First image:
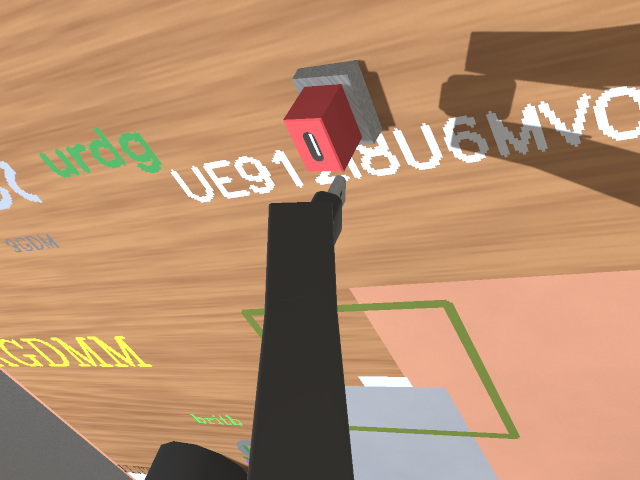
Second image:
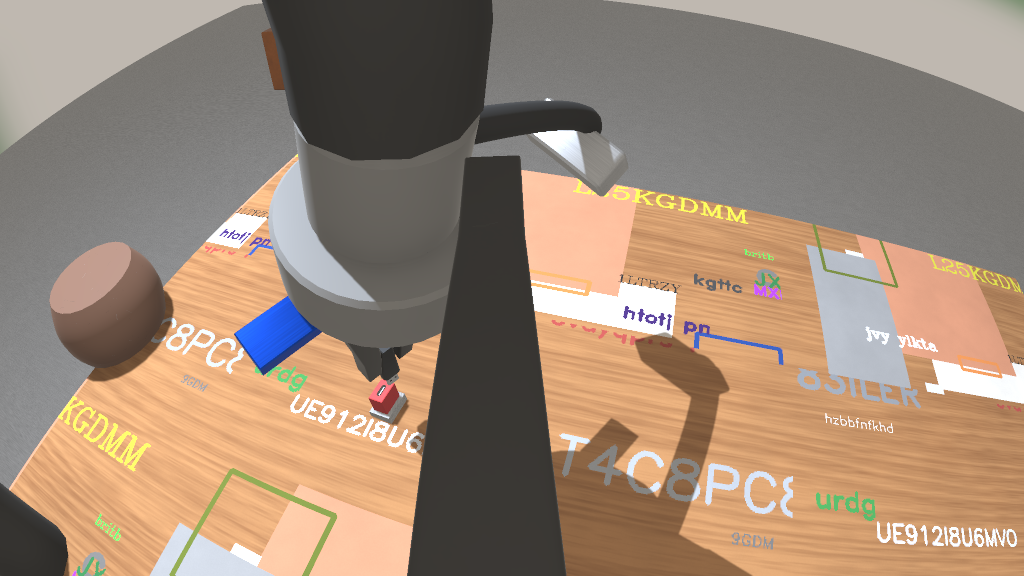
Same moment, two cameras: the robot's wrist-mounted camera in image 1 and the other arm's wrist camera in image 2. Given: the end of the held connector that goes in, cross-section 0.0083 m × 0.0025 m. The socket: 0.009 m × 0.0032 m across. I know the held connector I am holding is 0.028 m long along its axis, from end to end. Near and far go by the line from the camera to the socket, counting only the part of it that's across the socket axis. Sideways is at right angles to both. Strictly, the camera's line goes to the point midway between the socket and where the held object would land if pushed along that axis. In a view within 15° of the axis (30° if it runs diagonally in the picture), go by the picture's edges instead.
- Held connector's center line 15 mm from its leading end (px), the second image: (387, 364)
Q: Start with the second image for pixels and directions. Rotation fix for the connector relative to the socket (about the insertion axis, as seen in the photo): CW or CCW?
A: CCW
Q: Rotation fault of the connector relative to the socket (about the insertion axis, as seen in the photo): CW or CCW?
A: CW
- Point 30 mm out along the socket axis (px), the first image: (259, 239)
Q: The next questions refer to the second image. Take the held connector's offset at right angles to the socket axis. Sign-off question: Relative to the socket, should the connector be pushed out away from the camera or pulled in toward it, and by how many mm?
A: Out away from the camera, 10.0 mm
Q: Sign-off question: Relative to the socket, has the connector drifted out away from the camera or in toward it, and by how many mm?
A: In toward the camera, 10.0 mm
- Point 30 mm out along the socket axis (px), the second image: (367, 359)
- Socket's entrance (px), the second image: (381, 390)
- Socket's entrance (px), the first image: (313, 147)
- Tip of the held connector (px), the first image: (340, 188)
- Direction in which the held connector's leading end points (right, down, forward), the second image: [0.06, 0.75, 0.66]
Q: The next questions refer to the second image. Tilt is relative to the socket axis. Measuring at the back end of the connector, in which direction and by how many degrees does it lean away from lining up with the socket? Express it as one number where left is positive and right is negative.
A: -2°
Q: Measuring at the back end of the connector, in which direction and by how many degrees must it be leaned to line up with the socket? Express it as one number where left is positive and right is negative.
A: +2°
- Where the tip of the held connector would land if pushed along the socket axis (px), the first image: (363, 144)
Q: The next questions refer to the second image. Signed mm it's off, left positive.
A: -9.0 mm
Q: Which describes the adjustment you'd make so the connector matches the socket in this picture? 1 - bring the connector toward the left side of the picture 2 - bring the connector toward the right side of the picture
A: 1
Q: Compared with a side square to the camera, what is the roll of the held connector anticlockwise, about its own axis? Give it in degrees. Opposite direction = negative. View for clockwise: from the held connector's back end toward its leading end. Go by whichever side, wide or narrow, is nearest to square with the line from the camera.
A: 23
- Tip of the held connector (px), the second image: (393, 381)
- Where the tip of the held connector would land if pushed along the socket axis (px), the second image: (399, 395)
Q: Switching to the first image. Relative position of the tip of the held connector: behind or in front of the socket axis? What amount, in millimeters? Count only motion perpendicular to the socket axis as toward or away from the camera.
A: 9.2 mm in front
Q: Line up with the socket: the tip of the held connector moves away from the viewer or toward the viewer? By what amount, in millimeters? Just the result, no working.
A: 9.2 mm away
